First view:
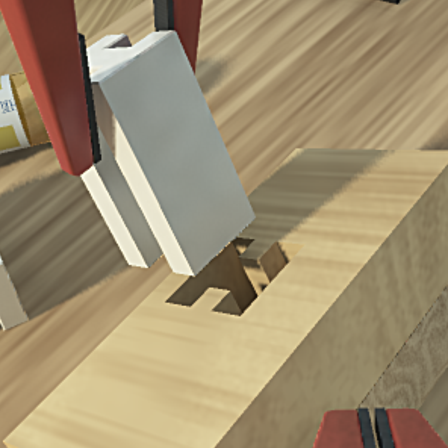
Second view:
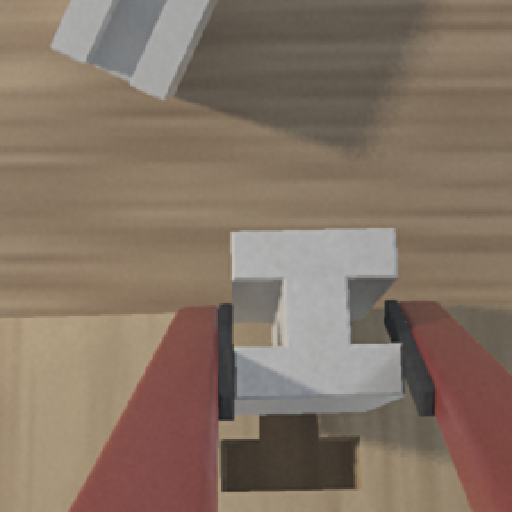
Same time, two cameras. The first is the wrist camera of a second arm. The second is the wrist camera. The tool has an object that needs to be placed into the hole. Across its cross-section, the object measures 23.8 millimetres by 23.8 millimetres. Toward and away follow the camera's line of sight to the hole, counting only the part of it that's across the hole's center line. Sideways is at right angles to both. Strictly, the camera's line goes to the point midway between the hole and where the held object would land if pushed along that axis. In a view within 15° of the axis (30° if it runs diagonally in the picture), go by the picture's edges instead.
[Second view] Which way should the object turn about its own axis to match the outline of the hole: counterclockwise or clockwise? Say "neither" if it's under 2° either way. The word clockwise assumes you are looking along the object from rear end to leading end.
neither

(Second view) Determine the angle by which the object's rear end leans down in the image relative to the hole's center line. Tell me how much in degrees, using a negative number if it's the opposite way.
1

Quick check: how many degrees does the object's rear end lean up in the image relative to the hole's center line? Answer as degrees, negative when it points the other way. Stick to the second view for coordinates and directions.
-1

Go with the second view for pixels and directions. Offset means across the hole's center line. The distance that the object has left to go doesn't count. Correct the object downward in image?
Yes

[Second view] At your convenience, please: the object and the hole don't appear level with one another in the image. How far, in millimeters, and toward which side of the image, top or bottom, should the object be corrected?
Toward the bottom, 12.4 mm

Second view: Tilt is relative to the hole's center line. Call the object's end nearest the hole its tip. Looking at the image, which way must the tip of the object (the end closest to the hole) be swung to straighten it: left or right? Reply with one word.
right

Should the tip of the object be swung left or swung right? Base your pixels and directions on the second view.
It should be swung right.
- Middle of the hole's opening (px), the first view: (234, 273)
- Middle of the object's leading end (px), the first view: (192, 242)
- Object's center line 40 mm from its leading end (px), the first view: (122, 98)
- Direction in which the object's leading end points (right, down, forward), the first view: [0.31, 0.78, 0.55]
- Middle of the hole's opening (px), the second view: (289, 418)
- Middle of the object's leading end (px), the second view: (297, 347)
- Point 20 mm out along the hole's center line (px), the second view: (290, 411)
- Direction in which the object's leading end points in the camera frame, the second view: [-0.01, 0.27, 0.96]
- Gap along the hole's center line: 6.8 mm
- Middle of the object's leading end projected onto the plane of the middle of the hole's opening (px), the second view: (297, 351)
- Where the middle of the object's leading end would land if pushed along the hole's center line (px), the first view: (204, 263)

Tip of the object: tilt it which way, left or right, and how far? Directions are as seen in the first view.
2° to the right

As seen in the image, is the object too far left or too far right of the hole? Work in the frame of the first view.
Too far left

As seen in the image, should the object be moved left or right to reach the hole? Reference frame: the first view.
Right
